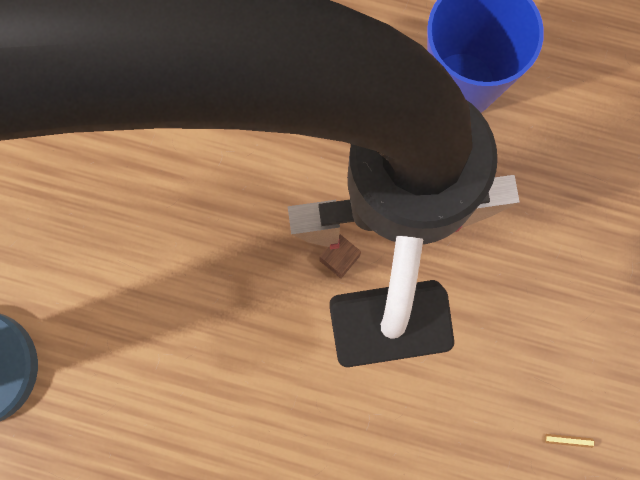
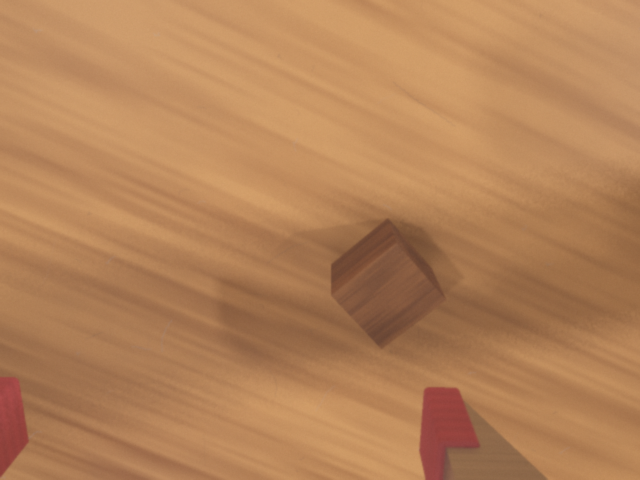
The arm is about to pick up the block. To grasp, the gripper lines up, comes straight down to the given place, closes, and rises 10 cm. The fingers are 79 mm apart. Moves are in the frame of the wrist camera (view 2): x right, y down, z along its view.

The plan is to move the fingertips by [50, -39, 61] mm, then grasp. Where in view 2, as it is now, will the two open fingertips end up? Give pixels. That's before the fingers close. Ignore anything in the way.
[290, 223] and [550, 228]

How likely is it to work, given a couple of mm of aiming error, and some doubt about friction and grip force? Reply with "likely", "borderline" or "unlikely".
unlikely
